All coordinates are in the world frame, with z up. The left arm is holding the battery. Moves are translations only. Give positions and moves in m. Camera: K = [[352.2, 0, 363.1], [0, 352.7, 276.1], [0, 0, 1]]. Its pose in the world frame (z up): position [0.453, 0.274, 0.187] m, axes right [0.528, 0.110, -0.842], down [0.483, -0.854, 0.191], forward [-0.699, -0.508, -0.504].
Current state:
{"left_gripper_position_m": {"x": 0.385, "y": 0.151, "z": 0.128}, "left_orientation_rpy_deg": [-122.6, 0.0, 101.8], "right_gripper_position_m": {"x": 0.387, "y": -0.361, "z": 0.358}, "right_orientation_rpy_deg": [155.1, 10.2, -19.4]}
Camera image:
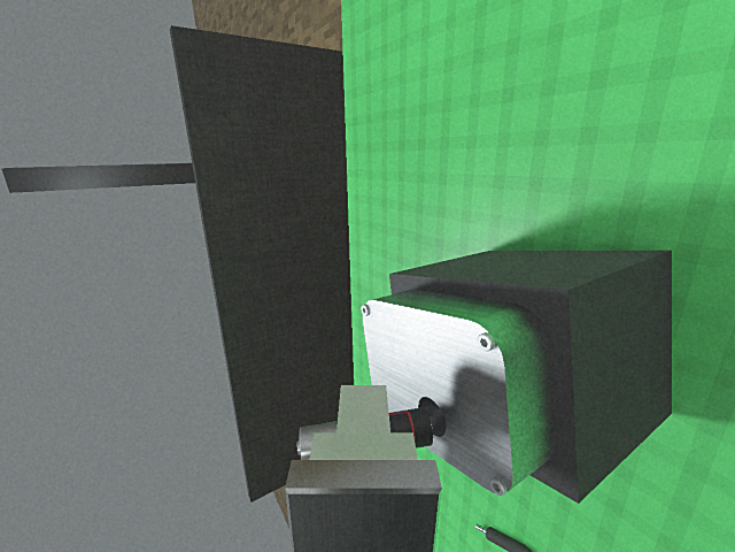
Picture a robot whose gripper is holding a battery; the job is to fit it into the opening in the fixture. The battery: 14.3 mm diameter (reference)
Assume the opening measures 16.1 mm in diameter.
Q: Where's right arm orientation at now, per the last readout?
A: [155.1, 10.2, -19.4]
